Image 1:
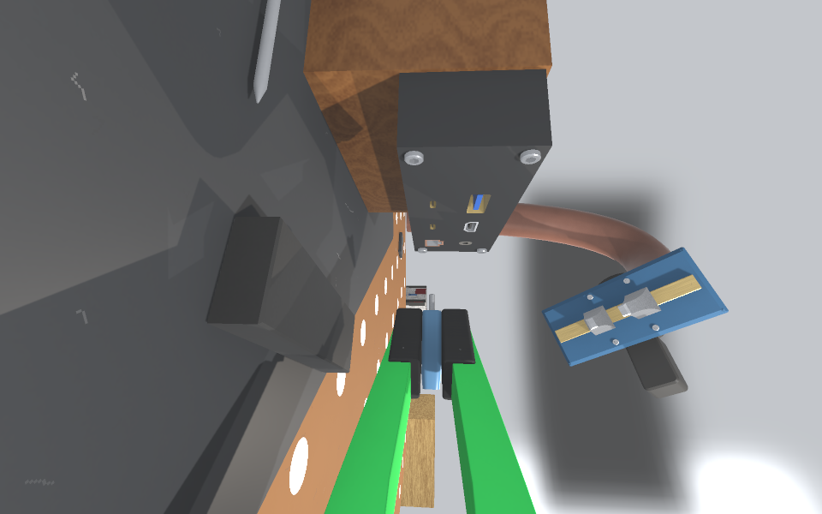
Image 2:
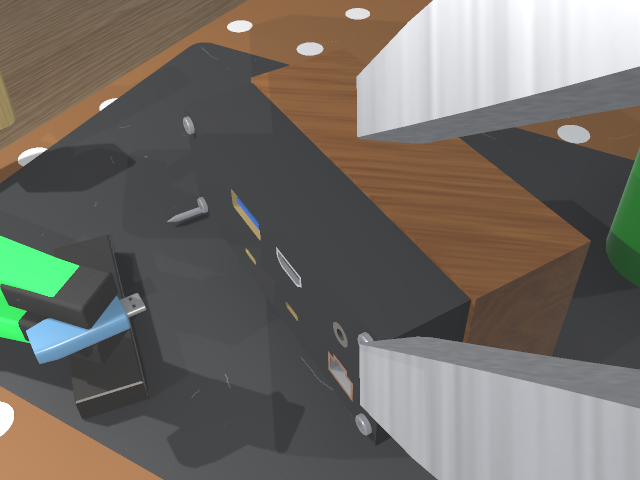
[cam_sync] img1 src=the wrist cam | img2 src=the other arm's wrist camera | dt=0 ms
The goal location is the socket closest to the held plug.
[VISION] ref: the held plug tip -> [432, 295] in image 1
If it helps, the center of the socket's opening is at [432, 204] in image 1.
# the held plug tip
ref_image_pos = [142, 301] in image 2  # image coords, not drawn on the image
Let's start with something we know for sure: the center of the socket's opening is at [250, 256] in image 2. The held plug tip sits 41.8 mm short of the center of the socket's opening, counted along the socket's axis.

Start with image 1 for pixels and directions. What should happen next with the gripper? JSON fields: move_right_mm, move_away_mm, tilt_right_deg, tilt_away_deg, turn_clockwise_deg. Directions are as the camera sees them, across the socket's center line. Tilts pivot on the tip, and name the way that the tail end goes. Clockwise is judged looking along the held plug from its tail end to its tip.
{"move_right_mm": 0.0, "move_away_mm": 0.1, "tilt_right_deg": 0, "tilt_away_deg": 0, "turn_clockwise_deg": 0}
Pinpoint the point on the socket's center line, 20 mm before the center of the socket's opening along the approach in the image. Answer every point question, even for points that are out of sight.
[432, 246]
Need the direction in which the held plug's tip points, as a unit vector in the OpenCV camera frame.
[0.03, -0.97, 0.24]
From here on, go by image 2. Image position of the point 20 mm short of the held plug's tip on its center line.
[85, 324]
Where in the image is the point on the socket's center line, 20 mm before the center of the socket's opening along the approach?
[200, 277]
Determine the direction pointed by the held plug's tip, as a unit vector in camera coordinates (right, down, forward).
[0.86, -0.37, 0.36]
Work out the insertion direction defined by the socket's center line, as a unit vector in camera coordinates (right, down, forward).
[0.86, -0.37, 0.36]
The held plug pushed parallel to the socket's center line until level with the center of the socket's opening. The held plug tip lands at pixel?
[250, 255]
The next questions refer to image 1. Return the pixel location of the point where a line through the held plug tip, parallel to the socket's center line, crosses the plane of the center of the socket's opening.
[432, 204]
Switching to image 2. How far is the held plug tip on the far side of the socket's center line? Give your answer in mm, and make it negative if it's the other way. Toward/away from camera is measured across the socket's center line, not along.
0.1
